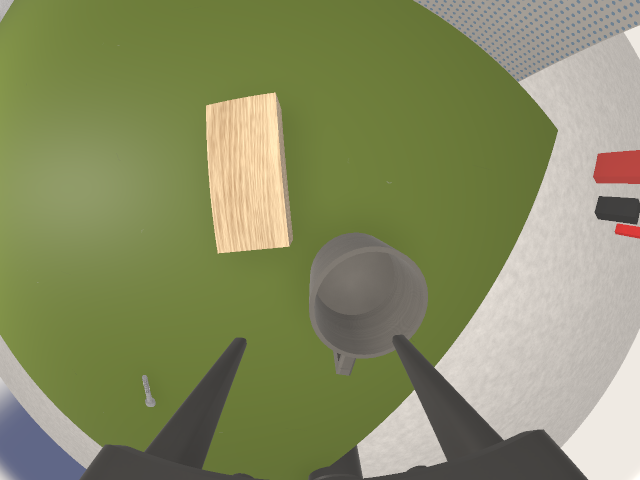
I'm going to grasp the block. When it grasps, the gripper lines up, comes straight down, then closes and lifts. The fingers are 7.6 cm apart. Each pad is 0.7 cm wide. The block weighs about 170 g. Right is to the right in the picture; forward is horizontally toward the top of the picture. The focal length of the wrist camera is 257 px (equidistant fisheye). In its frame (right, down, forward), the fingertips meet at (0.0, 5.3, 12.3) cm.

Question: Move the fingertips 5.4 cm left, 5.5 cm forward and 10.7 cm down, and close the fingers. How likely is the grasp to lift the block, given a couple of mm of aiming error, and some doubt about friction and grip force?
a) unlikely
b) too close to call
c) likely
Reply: c

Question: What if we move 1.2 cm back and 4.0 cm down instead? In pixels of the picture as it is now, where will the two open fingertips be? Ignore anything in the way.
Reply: (262, 327) and (374, 326)

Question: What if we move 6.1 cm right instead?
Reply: (364, 342) and (484, 326)

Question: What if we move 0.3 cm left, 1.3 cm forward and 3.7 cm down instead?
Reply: (253, 294) and (373, 293)

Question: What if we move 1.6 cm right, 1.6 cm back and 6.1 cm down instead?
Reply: (287, 319) and (387, 316)
